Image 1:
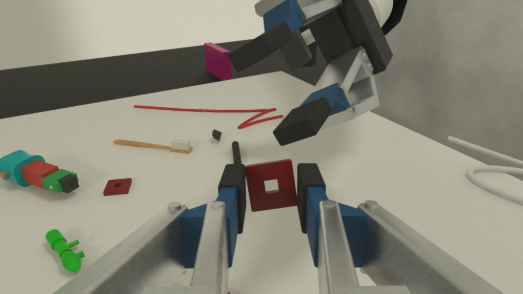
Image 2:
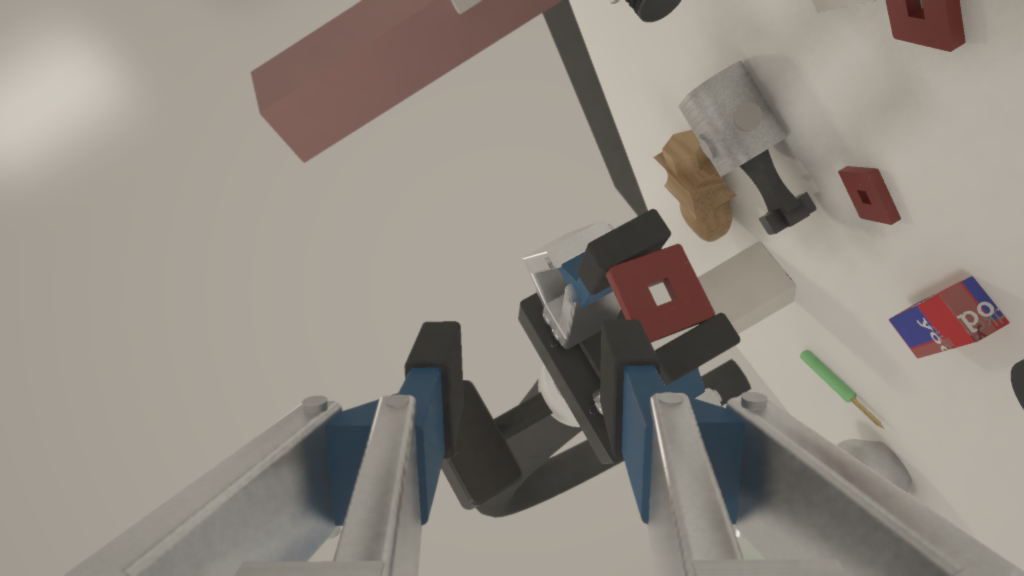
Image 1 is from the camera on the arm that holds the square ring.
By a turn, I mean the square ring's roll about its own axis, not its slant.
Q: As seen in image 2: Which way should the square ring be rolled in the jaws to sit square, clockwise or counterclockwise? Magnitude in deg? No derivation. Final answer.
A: Counterclockwise, 8 degrees
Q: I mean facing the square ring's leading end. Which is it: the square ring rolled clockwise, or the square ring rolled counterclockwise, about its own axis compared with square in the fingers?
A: Clockwise
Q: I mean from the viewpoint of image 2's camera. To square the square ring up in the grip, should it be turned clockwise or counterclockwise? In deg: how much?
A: Counterclockwise, 8 degrees
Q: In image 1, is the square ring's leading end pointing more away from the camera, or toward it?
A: Away
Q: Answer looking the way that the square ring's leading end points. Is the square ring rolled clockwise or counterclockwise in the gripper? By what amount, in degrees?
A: Counterclockwise, 8 degrees
